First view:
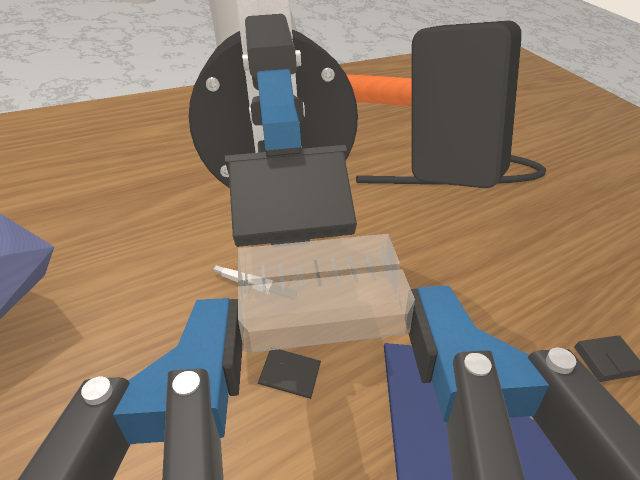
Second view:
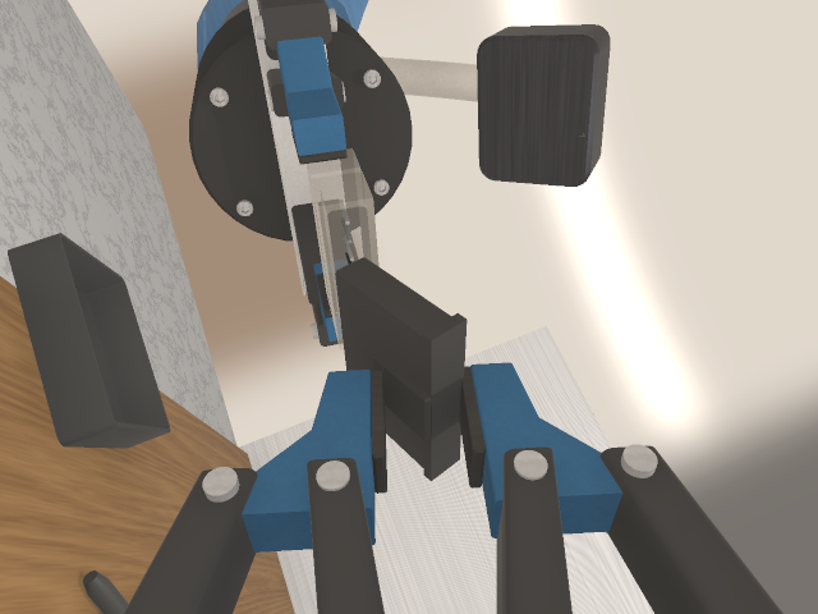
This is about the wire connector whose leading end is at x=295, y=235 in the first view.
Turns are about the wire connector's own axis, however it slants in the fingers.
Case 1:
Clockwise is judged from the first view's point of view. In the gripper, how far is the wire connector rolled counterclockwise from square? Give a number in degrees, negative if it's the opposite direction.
0

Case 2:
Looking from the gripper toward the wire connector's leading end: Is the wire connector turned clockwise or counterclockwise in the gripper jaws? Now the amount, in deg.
0 deg

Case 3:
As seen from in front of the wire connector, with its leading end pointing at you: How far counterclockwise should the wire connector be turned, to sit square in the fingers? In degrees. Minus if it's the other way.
0
